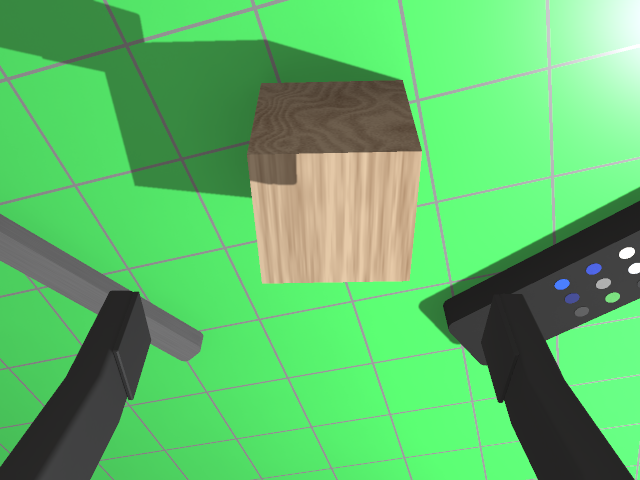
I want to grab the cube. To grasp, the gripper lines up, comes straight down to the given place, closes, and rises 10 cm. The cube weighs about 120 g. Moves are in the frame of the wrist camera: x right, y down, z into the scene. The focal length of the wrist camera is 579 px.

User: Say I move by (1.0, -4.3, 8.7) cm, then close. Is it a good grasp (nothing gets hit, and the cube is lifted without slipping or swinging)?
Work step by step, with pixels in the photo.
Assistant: Open fingertips: (232, 185) and (451, 187)
Their height above the table: 2.1 cm
Way in: clear.
The fingers overlap it by 3.7 cm from their tips.
Width at the pads: 5.8 cm
Once gripped, the pads press on it head-on.
Weight: about 120 g
Center of mass: (333, 179), 0.8 cm horizontally from the middle of where it's gripped
The pads can hold that.
Answer: Yes.
